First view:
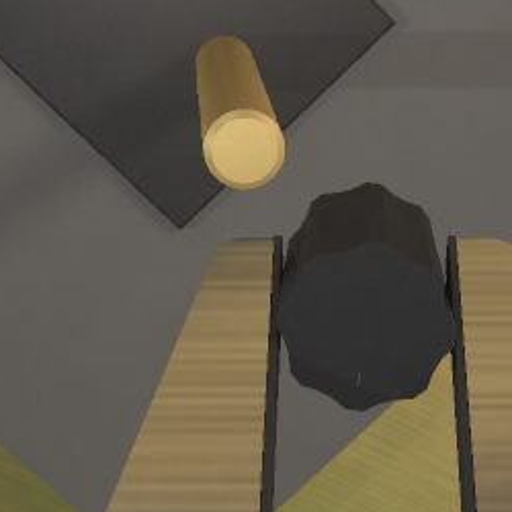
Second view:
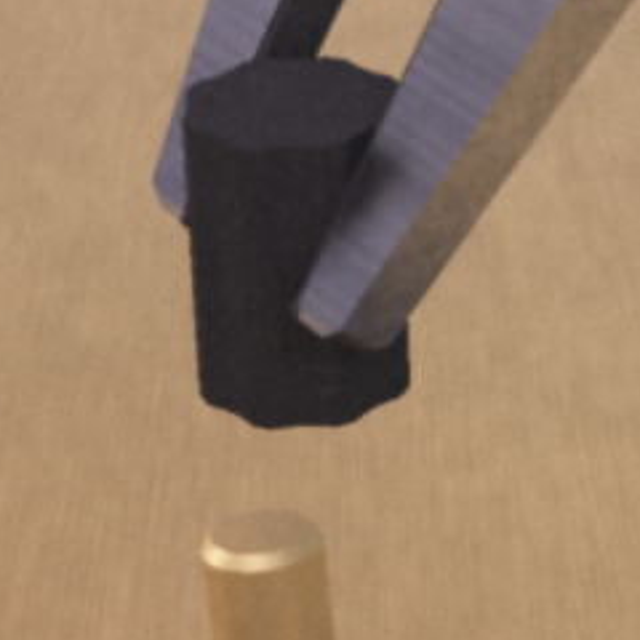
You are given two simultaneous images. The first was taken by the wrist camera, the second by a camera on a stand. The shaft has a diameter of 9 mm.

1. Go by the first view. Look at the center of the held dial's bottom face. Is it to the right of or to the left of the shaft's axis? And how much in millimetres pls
right, 8.2 mm
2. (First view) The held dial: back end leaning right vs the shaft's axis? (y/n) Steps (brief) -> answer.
Leading end at [363, 256]
20 mm back along its center line: [365, 316]
If it were straight, that would be at [391, 316]
The difference has a component of 24.4 px left
At about 10.54 px/mm, that's 24.4 / 10.54 = 2.3 mm
Its back end leans asin(2.3 / 20) = 7° that way, so its leading end points right
Final answer: no
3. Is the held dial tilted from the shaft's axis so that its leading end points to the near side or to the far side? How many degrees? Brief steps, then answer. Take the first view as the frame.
Leading end at [363, 256]
20 mm back along its center line: [365, 316]
If it were straight, that would be at [391, 316]
The difference has a component of 9.1 px to the near side
At about 9.83 px/mm, that's 9.1 / 9.83 = 0.9 mm
Its back end leans asin(0.9 / 20) = 3° that way, so its leading end points to the far side
Final answer: far side, 3 degrees
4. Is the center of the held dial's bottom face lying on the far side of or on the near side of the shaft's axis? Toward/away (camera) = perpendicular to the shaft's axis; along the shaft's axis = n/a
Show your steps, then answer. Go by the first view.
The first view: leading end at [363, 256], shaft at [244, 151]
The second view: leading end at [305, 377], shaft at [261, 531]
Let g be the gap along the axis, d the offset away from the first view's camera, and s the offset to the right in the first view
s ≈ 8.2 mm
In the first view it looks 14.0 mm out along the axis: 0.22 g + 0.97 d - 0.13 s = 14.0
In the second view it looks 11.2 mm out along the axis: 0.9 g + 0.3 d + 0.31 s = 11.2
Solving: g = 4.8 mm, d = 14.4 mm
Final answer: far side
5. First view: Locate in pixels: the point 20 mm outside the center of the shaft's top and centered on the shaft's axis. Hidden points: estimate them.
[255, 195]
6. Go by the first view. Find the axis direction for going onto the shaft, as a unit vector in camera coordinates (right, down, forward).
[-0.12, -0.30, 0.95]
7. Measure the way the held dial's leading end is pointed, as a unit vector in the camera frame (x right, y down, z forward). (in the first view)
[0.00, -0.29, 0.96]
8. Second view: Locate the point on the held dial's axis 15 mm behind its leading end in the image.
[297, 202]
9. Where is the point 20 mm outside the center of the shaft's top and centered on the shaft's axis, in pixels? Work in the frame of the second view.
[232, 274]
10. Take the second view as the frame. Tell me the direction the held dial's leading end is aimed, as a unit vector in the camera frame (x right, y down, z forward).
[0.00, 0.92, 0.39]
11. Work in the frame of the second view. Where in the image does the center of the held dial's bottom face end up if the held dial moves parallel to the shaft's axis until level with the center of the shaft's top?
[311, 433]
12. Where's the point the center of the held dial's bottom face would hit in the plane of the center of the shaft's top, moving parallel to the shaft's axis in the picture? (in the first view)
[357, 244]
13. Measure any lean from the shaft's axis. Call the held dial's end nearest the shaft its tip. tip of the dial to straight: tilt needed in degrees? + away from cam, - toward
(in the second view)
-7°
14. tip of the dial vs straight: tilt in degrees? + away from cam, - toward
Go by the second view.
+7°
